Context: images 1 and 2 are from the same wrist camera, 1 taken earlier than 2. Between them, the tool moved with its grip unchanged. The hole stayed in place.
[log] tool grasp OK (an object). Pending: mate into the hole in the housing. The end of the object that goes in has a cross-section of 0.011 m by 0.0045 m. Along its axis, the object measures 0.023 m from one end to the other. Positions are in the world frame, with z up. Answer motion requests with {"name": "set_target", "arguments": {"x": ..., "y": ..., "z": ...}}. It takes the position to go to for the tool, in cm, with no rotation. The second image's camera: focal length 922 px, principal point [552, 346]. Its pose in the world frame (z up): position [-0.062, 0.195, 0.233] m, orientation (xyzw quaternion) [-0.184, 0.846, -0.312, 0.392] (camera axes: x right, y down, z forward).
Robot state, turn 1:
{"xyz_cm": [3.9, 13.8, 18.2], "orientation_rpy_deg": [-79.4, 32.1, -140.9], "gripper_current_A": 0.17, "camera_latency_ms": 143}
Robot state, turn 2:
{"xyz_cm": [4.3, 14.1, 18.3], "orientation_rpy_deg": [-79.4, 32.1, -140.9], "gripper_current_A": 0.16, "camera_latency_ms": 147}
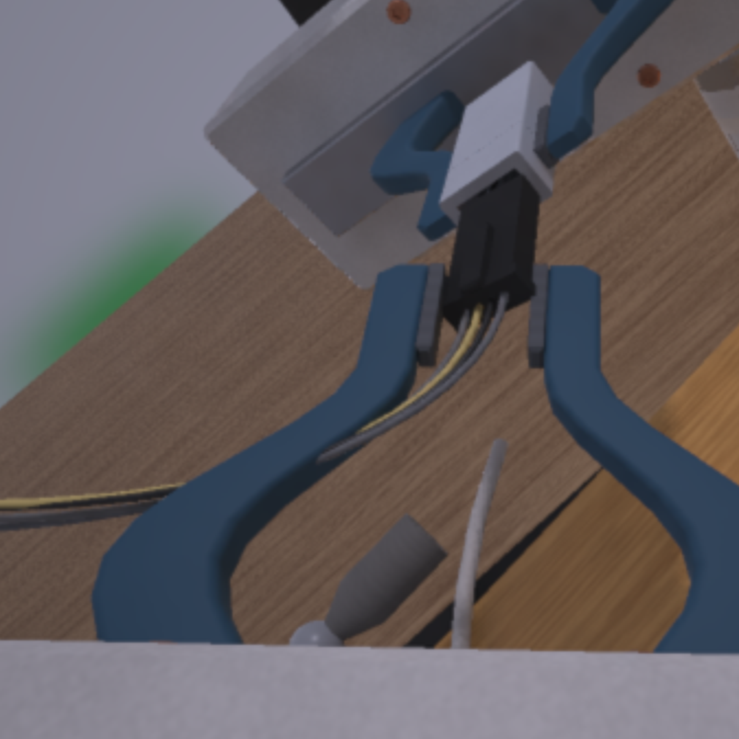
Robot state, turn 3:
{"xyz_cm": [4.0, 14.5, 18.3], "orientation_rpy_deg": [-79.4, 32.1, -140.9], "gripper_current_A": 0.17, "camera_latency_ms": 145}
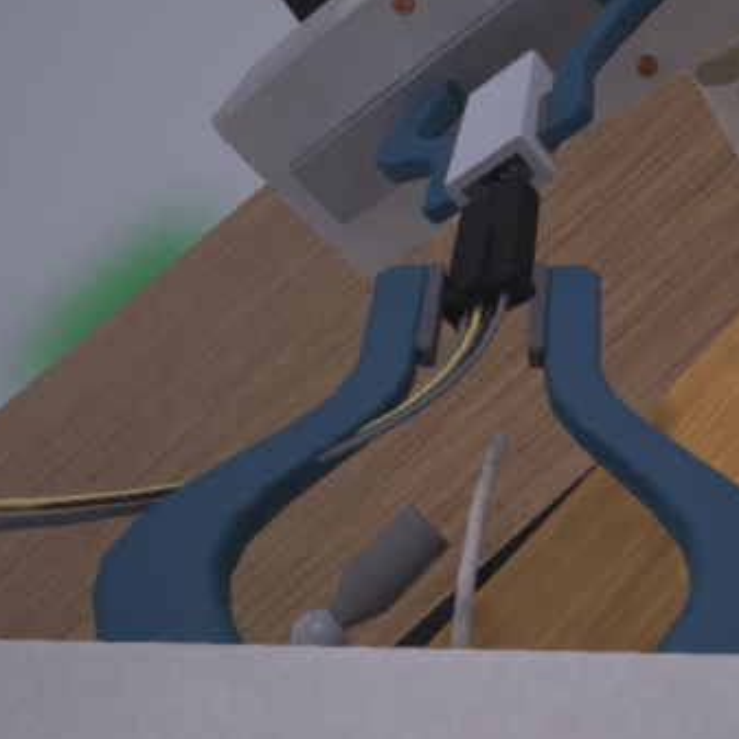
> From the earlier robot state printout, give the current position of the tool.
[4.0, 14.5, 18.3]

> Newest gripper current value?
0.17 A

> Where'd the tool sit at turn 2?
[4.3, 14.1, 18.3]
